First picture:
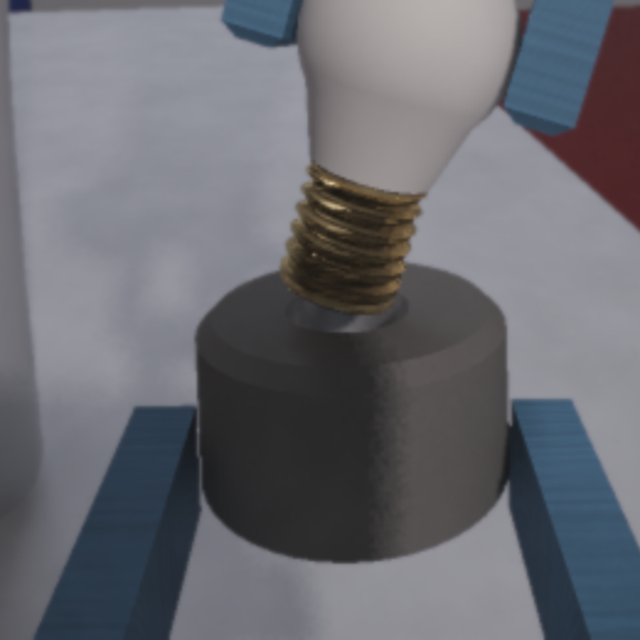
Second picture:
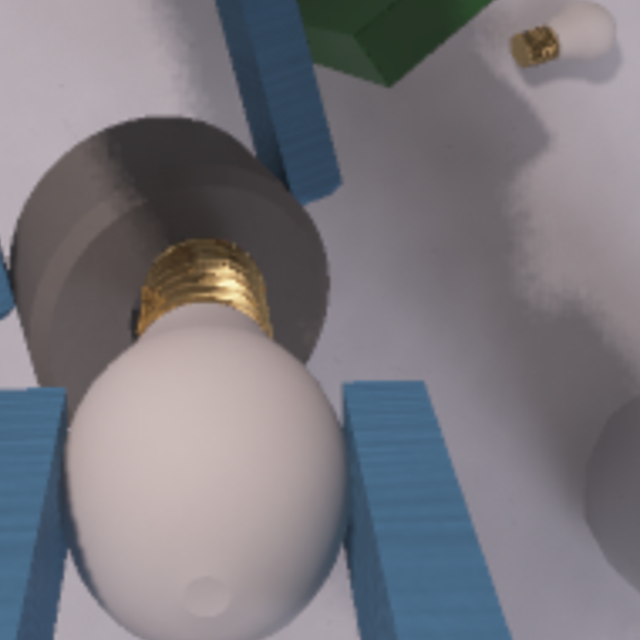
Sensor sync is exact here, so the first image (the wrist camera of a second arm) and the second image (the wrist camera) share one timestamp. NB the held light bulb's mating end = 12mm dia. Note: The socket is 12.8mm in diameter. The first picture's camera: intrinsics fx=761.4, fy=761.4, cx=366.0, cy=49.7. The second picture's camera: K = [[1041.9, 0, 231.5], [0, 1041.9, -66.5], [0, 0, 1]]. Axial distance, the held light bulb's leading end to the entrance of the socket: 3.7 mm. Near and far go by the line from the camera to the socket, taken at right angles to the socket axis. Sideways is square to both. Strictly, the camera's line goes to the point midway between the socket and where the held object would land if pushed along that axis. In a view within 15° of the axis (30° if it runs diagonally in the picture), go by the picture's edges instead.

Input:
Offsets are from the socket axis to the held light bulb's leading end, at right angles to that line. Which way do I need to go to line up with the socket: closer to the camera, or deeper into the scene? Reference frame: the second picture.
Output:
Deeper into the scene.

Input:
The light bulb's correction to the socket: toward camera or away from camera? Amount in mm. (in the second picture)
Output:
Away from camera, 4 mm.

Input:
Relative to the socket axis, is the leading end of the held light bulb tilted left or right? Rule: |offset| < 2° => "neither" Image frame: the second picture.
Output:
Right

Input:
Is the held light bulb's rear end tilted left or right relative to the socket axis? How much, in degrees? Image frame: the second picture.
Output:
Left, 16°
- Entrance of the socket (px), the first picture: (347, 306)
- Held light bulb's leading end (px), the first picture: (336, 286)
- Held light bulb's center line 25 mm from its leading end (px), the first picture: (407, 38)
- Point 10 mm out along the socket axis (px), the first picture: (344, 210)
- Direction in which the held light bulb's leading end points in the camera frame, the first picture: [-0.27, 0.96, 0.09]
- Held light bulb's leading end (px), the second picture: (204, 291)
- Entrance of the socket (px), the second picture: (192, 313)
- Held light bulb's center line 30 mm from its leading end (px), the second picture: (206, 529)
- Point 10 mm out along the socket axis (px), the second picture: (225, 369)
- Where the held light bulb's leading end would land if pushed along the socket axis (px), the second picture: (192, 272)
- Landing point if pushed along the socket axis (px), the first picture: (337, 324)

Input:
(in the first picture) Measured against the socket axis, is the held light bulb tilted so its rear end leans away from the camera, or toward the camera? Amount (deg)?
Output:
Toward, 4°

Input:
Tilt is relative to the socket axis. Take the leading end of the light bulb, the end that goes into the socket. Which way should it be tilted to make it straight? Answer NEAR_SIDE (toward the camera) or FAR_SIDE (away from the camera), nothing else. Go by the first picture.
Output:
NEAR_SIDE
